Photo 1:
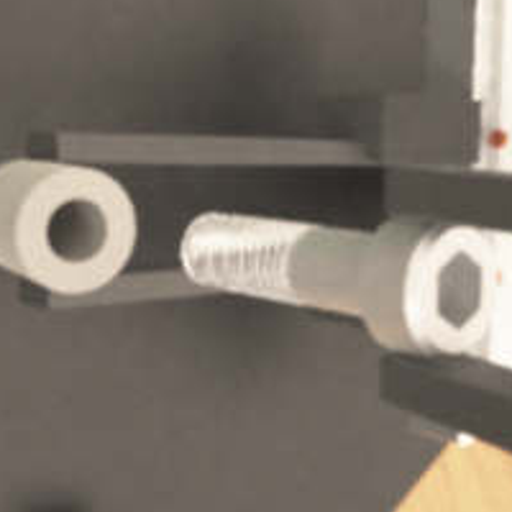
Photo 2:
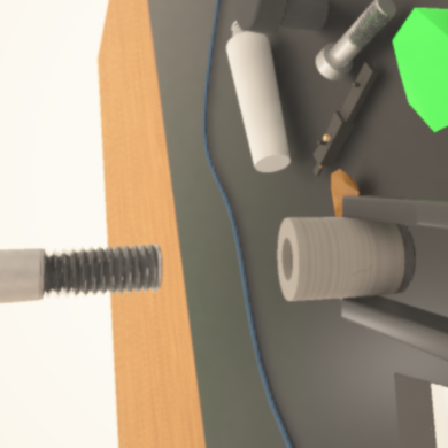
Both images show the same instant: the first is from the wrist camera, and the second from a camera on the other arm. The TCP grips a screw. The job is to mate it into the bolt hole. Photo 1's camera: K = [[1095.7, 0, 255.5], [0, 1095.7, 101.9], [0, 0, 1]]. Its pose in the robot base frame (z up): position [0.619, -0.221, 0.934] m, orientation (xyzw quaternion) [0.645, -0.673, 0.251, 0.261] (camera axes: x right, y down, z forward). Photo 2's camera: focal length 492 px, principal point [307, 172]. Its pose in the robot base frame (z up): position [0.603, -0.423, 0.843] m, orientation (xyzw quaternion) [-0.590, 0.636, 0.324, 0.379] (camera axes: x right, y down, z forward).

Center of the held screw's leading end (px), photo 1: [208, 248]
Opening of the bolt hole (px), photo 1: [77, 230]
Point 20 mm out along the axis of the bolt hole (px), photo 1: [126, 246]
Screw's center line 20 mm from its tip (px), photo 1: [308, 265]
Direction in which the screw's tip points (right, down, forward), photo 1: [-0.66, 0.00, 0.76]
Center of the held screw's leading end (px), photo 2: [157, 267]
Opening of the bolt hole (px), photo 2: [287, 258]
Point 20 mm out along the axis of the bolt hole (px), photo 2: [202, 262]
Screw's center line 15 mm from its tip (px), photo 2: [78, 271]
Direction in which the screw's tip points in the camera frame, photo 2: [0.88, 0.03, 0.48]
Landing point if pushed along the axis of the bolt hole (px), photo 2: [296, 261]
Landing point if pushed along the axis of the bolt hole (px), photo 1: [124, 225]
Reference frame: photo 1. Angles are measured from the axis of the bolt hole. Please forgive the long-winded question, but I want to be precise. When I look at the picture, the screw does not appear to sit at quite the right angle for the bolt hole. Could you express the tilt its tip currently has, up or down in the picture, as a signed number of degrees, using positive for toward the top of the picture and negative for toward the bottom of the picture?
-4°
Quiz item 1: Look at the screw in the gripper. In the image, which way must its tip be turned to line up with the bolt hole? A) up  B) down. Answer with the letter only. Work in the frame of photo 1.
A
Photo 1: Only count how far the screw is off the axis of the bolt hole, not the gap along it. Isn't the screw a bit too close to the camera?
No
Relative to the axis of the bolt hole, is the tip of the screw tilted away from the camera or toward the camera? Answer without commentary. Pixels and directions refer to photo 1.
Toward
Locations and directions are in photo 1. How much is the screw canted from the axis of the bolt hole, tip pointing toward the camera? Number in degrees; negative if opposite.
11
